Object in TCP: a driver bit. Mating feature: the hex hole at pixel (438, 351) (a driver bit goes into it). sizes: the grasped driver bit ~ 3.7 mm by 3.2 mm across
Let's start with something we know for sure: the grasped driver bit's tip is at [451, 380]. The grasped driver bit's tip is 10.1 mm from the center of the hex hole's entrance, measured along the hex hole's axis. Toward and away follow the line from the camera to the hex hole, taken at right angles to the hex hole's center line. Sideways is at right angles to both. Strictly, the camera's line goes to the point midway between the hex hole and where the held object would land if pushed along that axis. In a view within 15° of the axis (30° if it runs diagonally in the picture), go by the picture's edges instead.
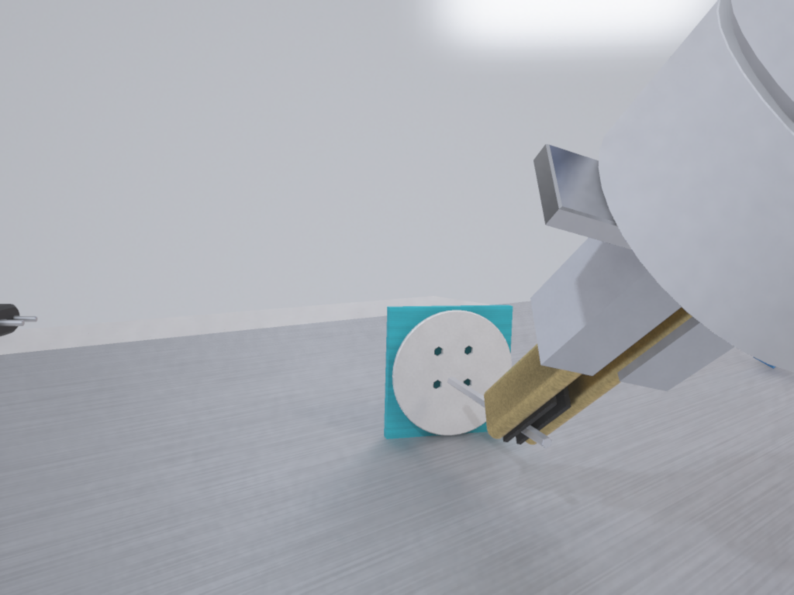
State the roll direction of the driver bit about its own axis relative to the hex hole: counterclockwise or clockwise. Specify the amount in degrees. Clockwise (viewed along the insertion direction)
Unclear from this view: probably between 21 degrees clockwise and 8 degrees counterclockwise. I'd look again from closer, or from another side.

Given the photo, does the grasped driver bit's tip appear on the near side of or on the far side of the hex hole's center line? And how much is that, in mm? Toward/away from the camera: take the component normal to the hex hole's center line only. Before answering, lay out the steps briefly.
Tip at [451, 380], hex hole at [438, 351]
Gap along the axis ≈ 10.1 mm
Pushed straight in, it lands at [442, 374]
Its miss has a component of 15.1 px to the far side
Scale that way ≈ 2.15 px/mm
Offset = 15.1 / 2.15 = 7.0 mm
Answer: far side, 7.0 mm
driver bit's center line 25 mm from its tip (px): [475, 396]
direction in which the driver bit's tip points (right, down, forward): [-0.29, -0.12, 0.95]
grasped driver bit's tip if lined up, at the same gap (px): [447, 356]
